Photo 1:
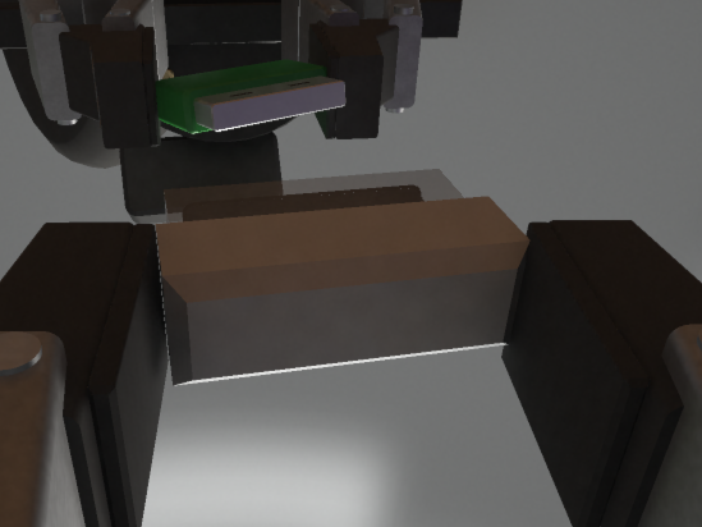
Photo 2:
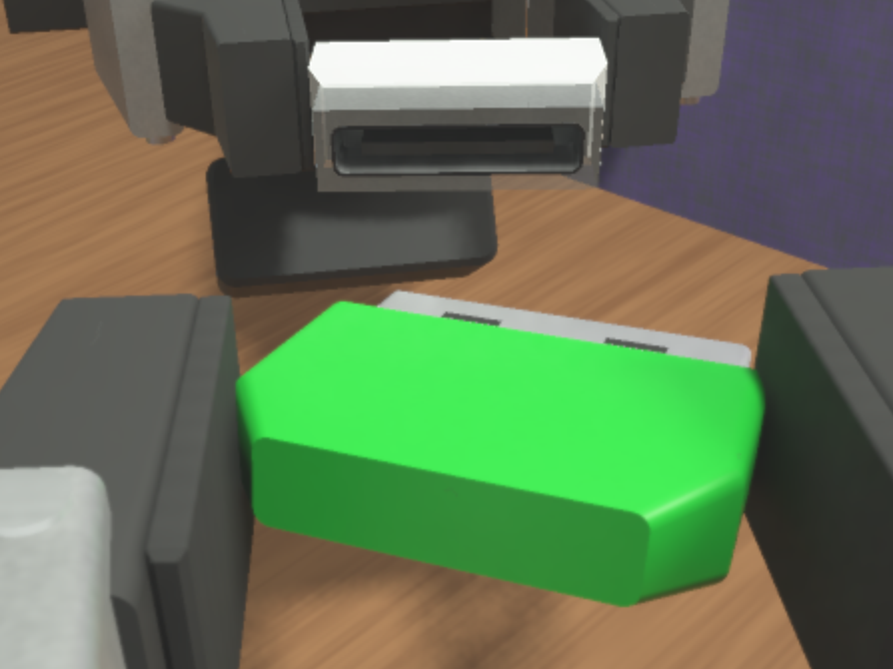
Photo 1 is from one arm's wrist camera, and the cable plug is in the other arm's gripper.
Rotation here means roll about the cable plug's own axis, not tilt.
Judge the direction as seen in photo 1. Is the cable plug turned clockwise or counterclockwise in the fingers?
Counterclockwise
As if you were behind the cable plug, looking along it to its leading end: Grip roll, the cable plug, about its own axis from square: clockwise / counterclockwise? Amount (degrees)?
4° clockwise
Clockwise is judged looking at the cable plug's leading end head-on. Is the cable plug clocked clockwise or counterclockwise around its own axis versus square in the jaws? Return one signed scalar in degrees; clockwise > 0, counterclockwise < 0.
-4
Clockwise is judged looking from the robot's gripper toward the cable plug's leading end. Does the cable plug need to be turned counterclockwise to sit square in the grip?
Yes
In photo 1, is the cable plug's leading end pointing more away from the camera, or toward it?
Toward
